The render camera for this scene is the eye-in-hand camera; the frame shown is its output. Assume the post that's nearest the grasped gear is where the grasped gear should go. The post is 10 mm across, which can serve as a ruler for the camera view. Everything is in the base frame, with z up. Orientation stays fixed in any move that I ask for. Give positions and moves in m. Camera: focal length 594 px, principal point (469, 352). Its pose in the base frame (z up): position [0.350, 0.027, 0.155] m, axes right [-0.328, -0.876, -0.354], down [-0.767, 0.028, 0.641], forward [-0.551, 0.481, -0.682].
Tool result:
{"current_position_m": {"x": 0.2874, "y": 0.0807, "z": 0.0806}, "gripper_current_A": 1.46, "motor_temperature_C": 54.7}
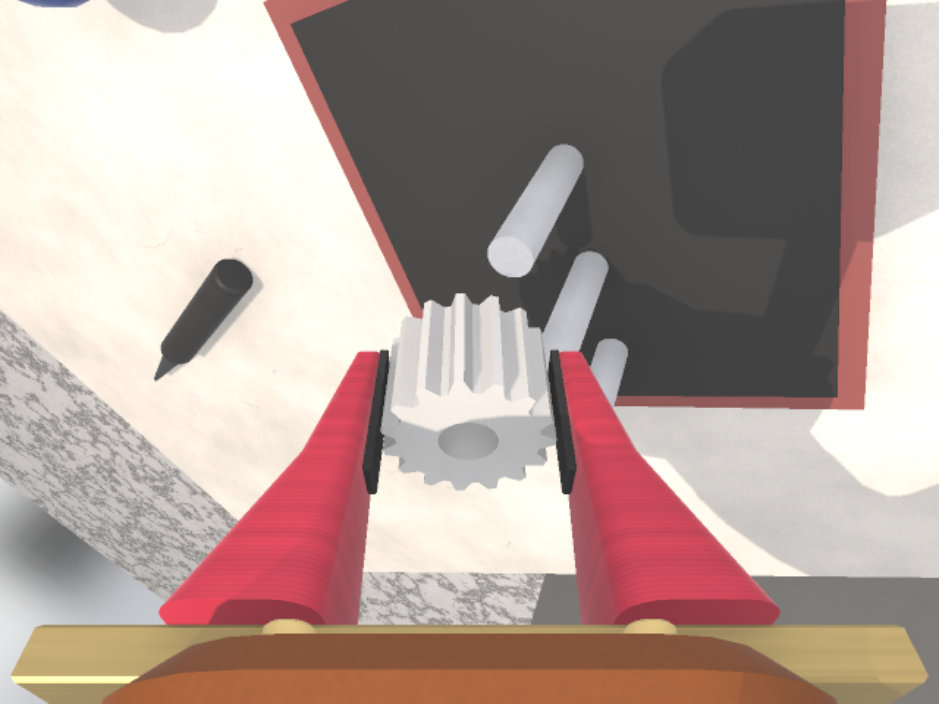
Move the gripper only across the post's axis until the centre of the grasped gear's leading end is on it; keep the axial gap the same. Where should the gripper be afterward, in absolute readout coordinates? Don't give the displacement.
{"x": 0.2959, "y": 0.0760, "z": 0.0806}
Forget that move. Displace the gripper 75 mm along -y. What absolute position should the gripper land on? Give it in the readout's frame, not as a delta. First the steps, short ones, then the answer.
Now at {"x": 0.2874, "y": 0.0807, "z": 0.0806}
Move by {"x": 0.0000, "y": -0.0750, "z": 0.0000}
x: 0.2874 + 0.0000 = 0.2874
y: 0.0807 - 0.0750 = 0.0057
z: 0.0806 + 0.0000 = 0.0806
Answer: {"x": 0.2874, "y": 0.0057, "z": 0.0806}
